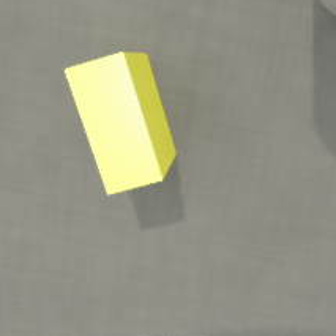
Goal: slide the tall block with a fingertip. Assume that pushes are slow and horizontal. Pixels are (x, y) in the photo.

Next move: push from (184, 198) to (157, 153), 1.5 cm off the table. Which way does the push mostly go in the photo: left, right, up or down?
up

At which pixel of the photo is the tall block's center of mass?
(128, 117)

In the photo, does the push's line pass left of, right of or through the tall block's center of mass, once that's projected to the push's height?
Through it

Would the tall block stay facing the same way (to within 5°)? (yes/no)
yes
